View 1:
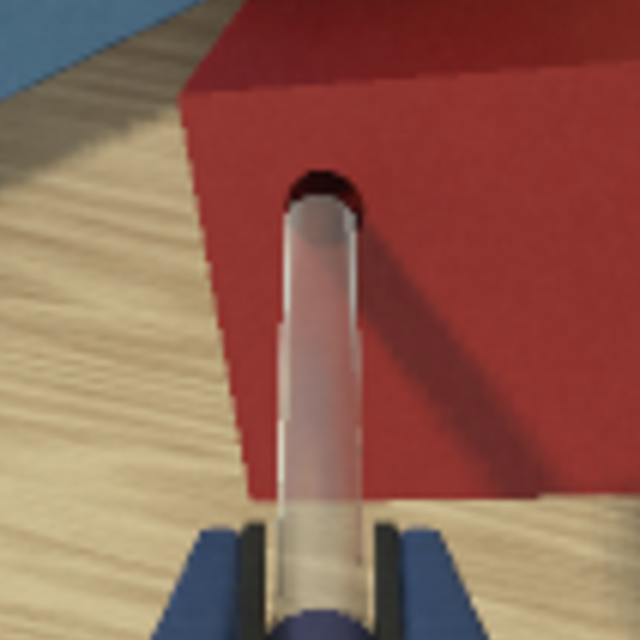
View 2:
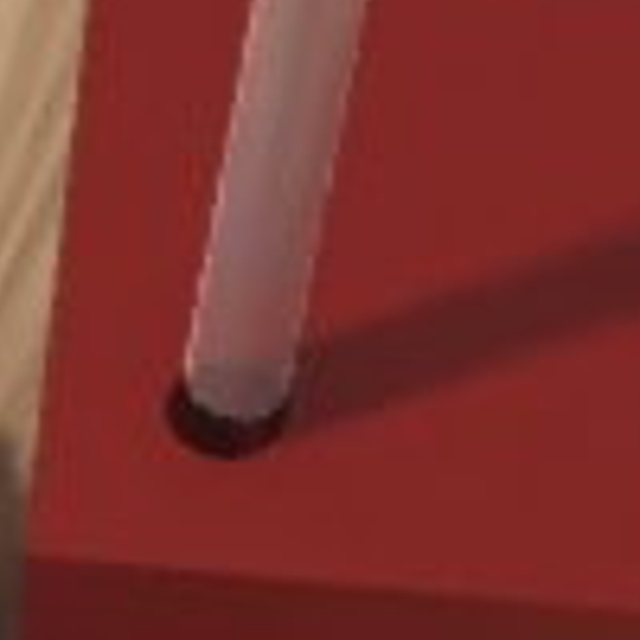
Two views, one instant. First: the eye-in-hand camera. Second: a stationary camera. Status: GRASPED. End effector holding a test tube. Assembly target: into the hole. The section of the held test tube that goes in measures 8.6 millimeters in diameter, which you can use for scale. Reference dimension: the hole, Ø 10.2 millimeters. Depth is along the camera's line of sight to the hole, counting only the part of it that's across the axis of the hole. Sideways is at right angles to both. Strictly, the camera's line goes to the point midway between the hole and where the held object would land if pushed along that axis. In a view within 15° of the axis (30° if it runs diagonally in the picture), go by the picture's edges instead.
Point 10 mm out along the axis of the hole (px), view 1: (309, 241)
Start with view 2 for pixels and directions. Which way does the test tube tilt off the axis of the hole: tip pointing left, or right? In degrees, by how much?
5 degrees left
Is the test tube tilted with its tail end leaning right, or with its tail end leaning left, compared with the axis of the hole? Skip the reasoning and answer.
Right
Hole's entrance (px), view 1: (324, 208)
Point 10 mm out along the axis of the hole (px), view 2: (232, 338)
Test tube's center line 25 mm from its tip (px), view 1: (319, 324)
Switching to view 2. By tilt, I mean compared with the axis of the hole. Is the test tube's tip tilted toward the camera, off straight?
Yes.
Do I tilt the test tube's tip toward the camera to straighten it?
No.
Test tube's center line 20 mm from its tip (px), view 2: (269, 209)
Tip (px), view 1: (319, 223)
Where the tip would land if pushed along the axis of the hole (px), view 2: (232, 411)
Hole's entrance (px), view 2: (226, 410)
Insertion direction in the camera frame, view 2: [0.00, 0.63, 0.78]
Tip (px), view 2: (234, 387)
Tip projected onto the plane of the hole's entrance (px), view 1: (325, 212)
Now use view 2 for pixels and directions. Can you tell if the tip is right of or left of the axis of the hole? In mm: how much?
0 mm
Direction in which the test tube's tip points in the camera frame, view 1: [0.00, -0.63, 0.78]
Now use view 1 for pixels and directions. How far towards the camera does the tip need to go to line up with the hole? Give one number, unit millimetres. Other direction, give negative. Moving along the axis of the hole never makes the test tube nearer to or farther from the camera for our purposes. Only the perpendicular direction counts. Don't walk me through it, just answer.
0
